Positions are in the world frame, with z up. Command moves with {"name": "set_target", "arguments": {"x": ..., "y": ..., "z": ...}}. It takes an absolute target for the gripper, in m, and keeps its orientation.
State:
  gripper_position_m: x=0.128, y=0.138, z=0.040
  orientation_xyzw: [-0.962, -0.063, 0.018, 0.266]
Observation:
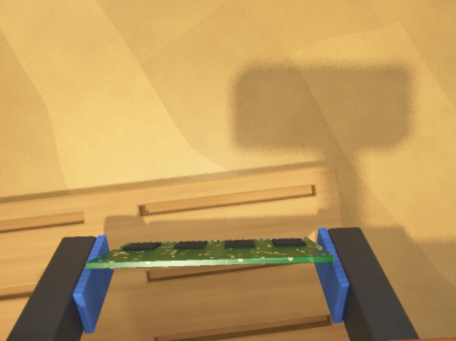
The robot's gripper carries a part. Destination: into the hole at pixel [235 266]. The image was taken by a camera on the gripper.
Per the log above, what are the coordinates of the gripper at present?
x=0.128, y=0.138, z=0.040

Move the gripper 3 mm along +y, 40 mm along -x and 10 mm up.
{"name": "set_target", "arguments": {"x": 0.088, "y": 0.141, "z": 0.050}}
